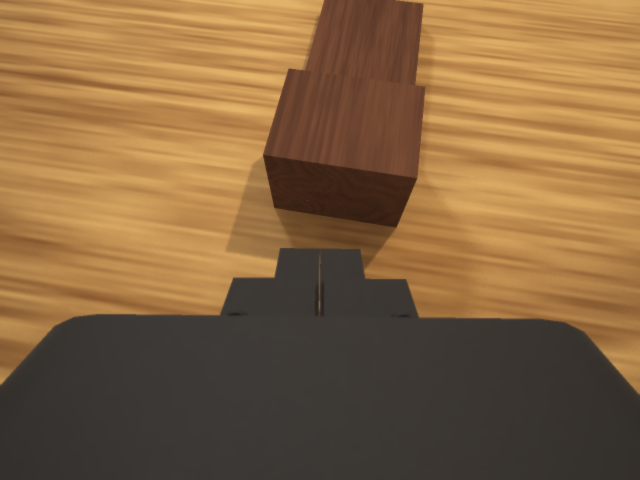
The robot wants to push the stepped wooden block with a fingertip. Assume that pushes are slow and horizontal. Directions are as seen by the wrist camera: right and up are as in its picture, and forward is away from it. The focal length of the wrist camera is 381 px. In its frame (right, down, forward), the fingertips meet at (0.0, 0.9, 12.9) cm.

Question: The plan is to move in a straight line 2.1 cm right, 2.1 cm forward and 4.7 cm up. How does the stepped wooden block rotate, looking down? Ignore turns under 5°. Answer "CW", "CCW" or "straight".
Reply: CCW

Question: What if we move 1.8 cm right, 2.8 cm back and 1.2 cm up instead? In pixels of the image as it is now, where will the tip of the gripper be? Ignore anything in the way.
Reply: (386, 228)

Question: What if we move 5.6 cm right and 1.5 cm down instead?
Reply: (483, 310)

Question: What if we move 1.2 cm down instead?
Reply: (319, 302)

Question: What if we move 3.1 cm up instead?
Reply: (319, 175)

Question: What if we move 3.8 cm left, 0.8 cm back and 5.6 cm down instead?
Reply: (200, 444)
